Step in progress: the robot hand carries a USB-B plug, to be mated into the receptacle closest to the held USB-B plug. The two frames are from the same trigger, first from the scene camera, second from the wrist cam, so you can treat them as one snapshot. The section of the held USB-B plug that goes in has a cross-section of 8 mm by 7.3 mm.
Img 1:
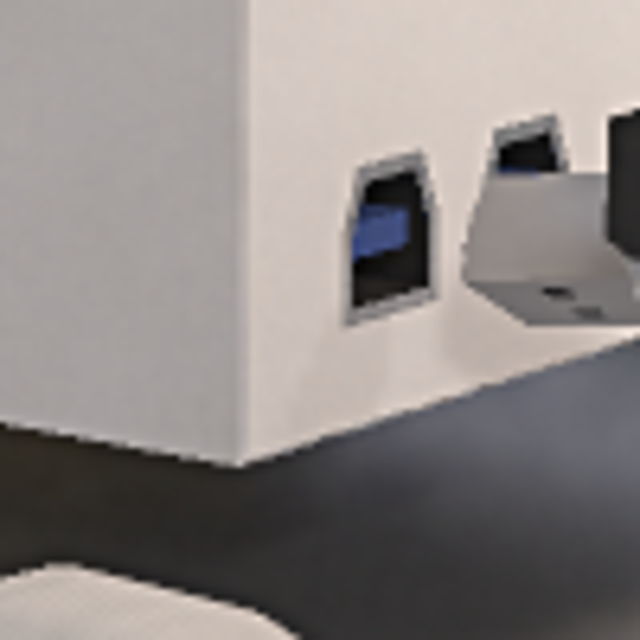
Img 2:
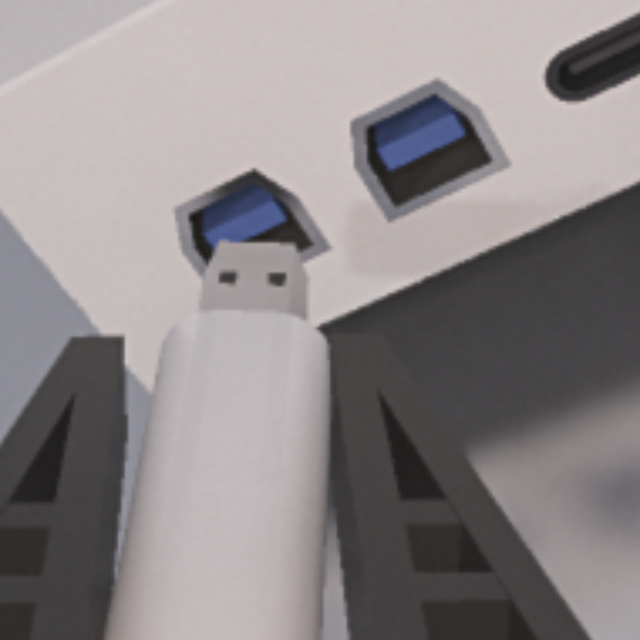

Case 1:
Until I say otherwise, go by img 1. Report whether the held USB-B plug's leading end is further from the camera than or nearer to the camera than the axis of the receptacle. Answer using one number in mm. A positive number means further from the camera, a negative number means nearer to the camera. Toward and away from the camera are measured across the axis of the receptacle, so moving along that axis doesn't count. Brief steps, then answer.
Img 1: tip at (501, 248), receptacle at (389, 236)
Img 2: tip at (256, 283), receptacle at (244, 232)
Let g be the gap along the axis, d the offset away from img 1's camera, and s the offset downward in img 1
s ≈ -0.3 mm
In img 1 it looks 6.7 mm out along the axis: 0.85 g + 0.53 d = 6.7
In img 2 it looks 0.8 mm across the axis (right is positive): 0.97 d + 0.26 s = 0.8
Solving: g = 7.3 mm, d = 0.9 mm
Answer: +0.9

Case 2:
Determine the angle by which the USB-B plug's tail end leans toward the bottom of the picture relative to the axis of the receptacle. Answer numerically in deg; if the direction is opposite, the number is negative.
-9

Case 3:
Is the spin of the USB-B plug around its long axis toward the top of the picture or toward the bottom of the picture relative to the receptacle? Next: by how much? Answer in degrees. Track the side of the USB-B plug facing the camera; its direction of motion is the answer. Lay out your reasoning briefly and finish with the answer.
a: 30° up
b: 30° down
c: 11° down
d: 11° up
Across its tip, its midline runs from (492, 304) to (510, 193)
Matched to the receptacle, that would run from (509, 307) to (493, 189)
So it's rolled about 30° toward the top of the picture
Answer: a
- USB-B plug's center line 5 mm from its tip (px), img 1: (572, 246)
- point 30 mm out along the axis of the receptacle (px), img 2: (250, 498)
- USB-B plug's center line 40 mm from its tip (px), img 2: (215, 630)
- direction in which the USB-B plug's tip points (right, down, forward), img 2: [0.08, -0.58, 0.81]
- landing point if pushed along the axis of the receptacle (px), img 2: (254, 227)
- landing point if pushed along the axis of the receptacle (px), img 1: (398, 233)

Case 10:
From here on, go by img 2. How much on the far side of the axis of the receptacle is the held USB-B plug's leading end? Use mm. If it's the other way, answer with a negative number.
-0.5
